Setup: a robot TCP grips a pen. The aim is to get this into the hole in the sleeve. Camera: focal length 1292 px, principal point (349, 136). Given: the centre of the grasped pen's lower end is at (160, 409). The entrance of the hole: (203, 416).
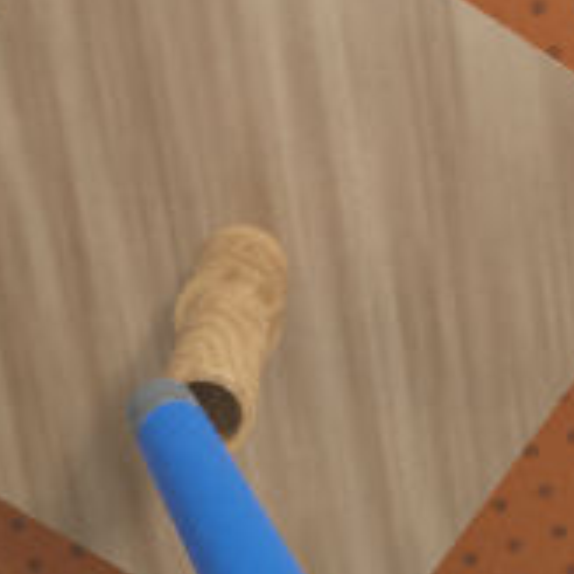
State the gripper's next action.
Swing the pen's rear end 19° to the left and 7° away from the viewer, pivoting on its leading end. Shift the pen 6.1 mm to the right. Then push it straight in.
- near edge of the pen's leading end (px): (166, 382)
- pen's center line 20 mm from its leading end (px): (193, 470)
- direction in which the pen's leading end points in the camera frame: [-0.34, -0.19, 0.92]
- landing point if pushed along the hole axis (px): (161, 404)
